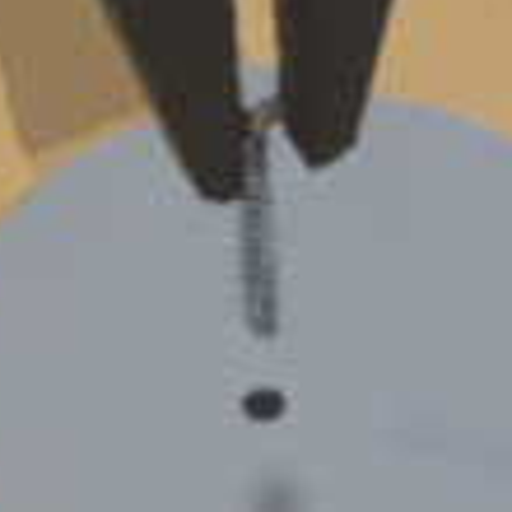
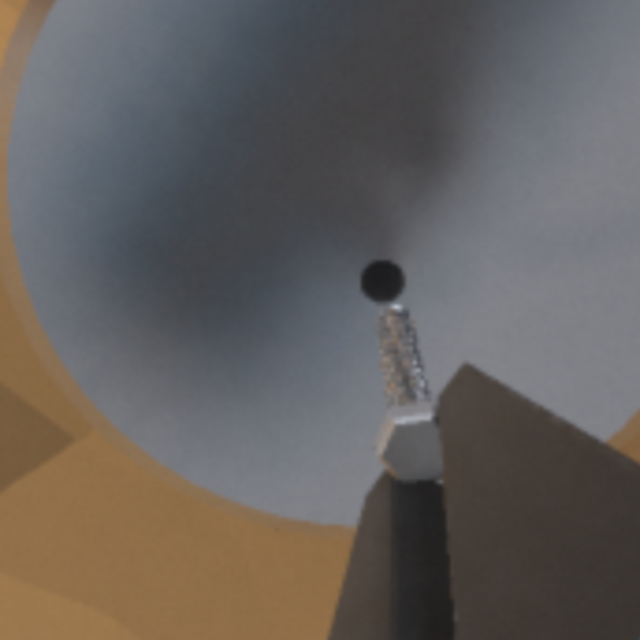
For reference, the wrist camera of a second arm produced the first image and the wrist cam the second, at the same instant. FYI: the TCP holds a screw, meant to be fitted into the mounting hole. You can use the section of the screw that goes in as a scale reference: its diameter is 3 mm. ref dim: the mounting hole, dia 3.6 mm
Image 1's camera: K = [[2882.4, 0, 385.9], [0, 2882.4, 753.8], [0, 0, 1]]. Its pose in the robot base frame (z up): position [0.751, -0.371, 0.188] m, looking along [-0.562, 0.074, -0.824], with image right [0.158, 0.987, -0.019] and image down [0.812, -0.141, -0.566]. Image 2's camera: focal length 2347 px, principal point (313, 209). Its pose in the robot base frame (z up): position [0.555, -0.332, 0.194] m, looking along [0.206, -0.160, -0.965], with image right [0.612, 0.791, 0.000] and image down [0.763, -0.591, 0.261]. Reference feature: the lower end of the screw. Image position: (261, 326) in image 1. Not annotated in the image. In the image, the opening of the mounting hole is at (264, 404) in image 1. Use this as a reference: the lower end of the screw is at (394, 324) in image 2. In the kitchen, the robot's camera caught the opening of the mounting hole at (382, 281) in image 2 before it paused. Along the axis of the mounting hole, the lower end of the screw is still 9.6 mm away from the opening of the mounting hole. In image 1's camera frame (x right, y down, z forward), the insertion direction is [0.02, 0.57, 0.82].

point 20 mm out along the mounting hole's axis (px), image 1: (249, 221)
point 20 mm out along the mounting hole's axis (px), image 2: (390, 364)
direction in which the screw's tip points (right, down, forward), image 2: [-0.03, -0.28, 0.96]
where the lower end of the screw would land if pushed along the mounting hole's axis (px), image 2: (390, 286)
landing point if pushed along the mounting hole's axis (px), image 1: (268, 411)
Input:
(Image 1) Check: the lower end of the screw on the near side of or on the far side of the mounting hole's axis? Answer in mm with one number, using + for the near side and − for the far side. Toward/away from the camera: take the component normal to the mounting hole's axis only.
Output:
+0.7
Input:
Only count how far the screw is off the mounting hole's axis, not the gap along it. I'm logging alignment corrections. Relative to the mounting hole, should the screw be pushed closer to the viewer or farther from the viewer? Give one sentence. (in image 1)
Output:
It should be pushed farther from the viewer.
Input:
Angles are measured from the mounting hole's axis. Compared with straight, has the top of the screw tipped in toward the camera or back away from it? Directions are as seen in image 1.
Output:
It has tipped 2 degrees in toward the camera.
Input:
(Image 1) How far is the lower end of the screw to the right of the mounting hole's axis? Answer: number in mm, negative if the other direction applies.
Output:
+0.3
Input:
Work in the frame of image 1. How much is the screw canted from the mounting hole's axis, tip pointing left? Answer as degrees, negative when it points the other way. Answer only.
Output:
+1
